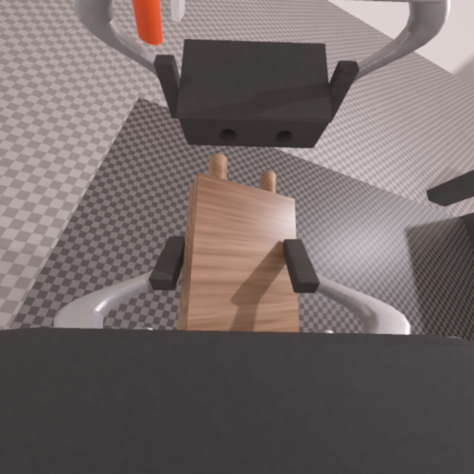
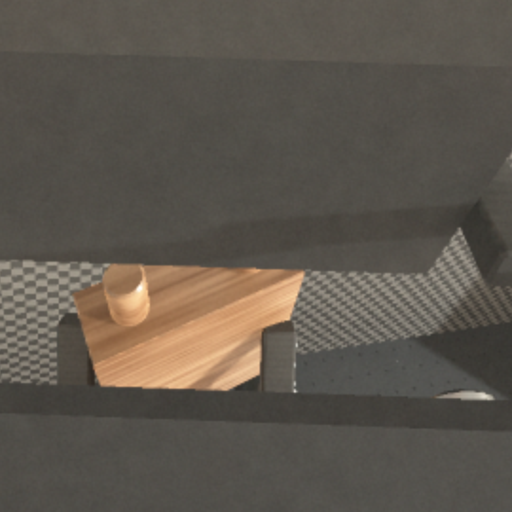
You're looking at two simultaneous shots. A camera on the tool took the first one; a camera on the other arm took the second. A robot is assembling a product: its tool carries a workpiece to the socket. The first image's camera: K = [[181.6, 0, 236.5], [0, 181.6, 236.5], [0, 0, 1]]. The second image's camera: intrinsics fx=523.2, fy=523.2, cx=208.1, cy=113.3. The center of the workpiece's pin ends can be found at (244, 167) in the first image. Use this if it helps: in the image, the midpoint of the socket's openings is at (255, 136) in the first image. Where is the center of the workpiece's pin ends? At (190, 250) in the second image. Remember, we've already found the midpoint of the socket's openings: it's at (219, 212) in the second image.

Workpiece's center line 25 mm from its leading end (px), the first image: (243, 211)
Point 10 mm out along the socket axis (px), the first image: (255, 152)
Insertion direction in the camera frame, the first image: [0.02, -0.98, 0.19]
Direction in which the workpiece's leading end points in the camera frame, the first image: [0.03, -0.98, 0.20]
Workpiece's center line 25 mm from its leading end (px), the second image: (190, 300)
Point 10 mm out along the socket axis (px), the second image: (218, 240)
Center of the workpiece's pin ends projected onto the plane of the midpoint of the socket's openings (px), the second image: (190, 204)
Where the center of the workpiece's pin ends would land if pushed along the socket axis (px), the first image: (245, 138)
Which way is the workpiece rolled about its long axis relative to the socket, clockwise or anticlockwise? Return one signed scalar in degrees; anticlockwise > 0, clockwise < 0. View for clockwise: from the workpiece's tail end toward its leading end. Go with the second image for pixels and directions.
-26
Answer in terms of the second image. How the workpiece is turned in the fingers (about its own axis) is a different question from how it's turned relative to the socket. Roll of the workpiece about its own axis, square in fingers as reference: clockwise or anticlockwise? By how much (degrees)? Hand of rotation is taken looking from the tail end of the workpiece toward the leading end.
26° clockwise
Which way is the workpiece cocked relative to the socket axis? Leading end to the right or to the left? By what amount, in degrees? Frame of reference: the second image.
0°
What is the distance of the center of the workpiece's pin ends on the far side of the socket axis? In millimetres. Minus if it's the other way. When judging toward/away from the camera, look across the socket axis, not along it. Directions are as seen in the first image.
1.2
